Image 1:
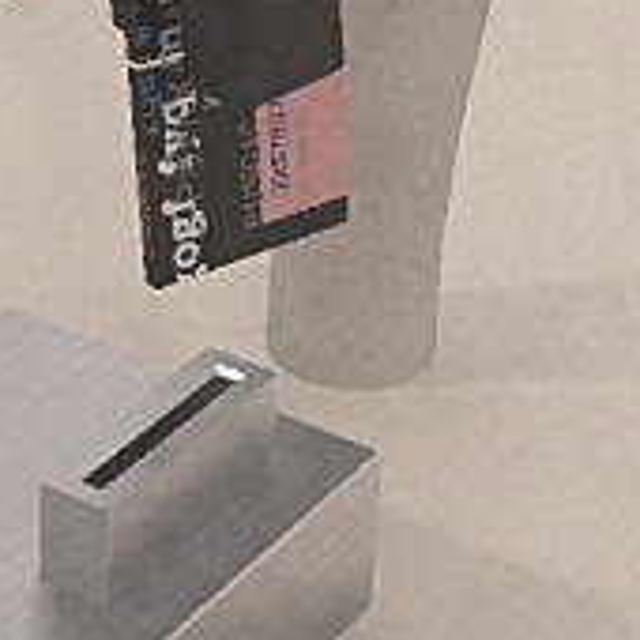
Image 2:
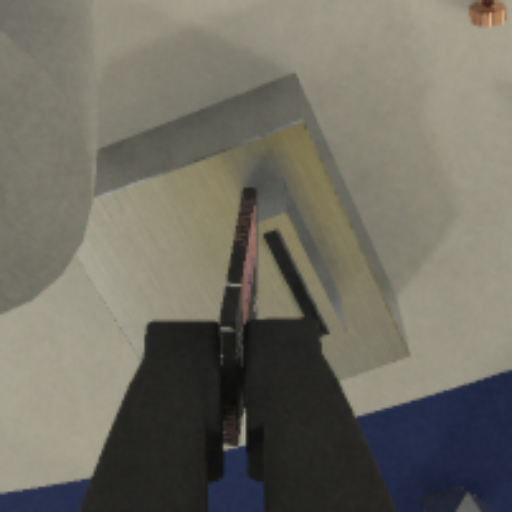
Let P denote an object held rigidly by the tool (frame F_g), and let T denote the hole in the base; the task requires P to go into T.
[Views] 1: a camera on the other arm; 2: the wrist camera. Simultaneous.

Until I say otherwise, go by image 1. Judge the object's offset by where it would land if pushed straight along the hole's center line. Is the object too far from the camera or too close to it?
Too far from the camera, by 16 mm.

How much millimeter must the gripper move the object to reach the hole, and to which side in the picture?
8 mm to the left

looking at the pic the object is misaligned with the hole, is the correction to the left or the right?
to the left

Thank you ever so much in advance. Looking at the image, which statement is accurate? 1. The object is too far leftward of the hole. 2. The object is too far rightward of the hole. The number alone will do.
2

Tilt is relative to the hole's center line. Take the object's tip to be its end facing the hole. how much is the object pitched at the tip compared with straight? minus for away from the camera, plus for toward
+3.9°

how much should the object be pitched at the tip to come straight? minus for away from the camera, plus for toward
-3.9°

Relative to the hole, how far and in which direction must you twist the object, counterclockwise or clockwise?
Twist it 22.4° counterclockwise.

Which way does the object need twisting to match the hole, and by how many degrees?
Counterclockwise, 22.4°

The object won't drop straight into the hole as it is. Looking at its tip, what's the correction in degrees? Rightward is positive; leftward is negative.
-5.2°

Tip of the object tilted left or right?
Right
